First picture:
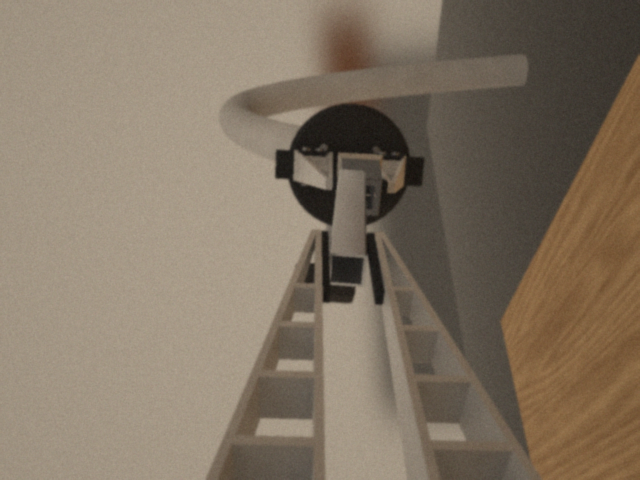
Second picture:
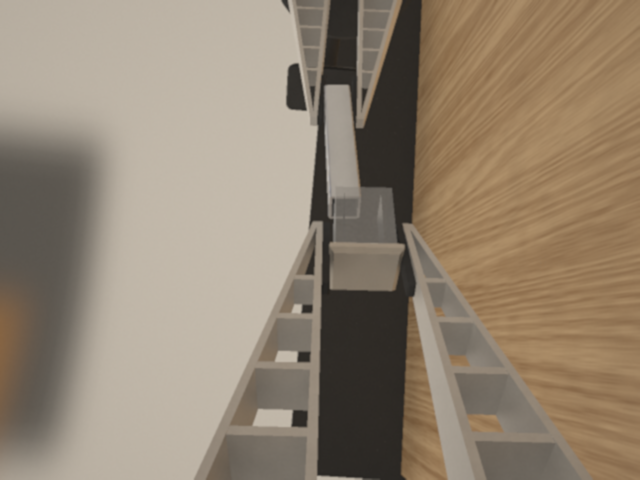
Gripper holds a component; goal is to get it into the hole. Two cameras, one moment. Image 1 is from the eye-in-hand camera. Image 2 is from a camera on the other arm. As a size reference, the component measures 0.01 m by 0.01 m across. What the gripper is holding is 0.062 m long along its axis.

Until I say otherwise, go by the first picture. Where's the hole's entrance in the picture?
(360, 197)

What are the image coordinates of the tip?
(351, 182)

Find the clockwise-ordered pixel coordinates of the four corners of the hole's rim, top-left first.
(348, 184), (374, 185), (372, 209), (346, 208)

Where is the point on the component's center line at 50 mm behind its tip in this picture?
(348, 247)

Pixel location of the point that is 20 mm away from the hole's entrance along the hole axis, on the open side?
(362, 220)

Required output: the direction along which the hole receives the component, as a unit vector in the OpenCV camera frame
[0.04, -0.50, 0.87]

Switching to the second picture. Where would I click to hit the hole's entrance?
(361, 205)

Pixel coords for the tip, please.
(344, 207)

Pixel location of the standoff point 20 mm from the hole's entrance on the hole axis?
(359, 159)

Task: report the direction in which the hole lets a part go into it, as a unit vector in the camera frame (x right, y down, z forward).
[-0.02, 0.77, -0.63]

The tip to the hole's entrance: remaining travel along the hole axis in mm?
7.6 mm

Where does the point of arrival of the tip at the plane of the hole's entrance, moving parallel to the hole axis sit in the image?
(344, 225)

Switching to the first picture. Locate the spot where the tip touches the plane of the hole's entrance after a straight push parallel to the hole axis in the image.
(351, 174)

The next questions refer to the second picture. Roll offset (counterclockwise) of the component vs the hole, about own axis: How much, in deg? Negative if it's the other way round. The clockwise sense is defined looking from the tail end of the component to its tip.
0.0

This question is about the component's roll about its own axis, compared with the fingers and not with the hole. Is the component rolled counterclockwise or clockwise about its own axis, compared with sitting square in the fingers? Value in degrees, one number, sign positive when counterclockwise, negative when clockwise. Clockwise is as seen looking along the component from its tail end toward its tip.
-0.1

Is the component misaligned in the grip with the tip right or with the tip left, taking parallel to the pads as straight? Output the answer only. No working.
right

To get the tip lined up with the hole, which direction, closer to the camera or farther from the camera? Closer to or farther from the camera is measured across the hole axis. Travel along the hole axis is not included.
closer

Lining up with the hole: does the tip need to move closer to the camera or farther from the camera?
closer

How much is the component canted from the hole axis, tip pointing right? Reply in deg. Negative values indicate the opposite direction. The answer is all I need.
+2.4

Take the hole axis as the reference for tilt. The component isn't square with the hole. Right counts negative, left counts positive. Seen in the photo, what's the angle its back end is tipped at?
2.4°

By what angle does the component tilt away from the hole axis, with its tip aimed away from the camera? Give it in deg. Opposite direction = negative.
-1.3

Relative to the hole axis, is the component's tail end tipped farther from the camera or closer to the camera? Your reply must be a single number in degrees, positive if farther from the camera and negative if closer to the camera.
+1.3
